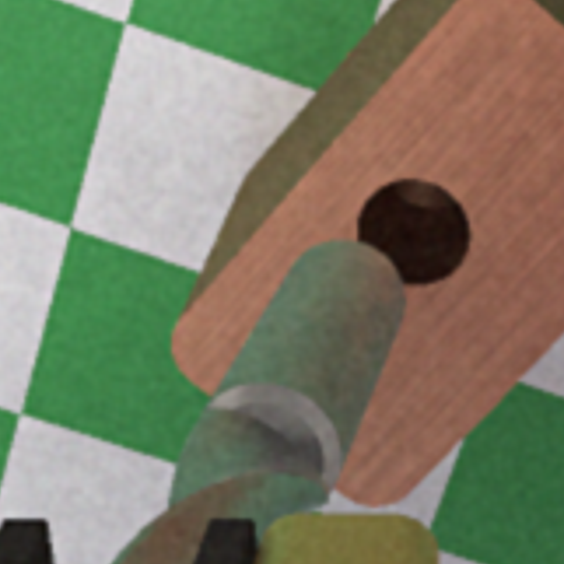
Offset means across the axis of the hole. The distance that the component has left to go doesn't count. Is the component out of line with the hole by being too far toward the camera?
Yes
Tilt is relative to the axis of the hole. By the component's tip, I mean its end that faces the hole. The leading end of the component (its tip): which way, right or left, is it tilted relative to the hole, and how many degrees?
Right, 3°
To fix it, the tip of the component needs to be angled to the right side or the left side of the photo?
It needs to be angled to the left side.
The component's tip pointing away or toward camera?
away
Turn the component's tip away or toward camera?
toward
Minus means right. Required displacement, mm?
-3.8 mm
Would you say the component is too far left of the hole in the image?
Yes
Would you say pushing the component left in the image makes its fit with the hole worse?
Yes
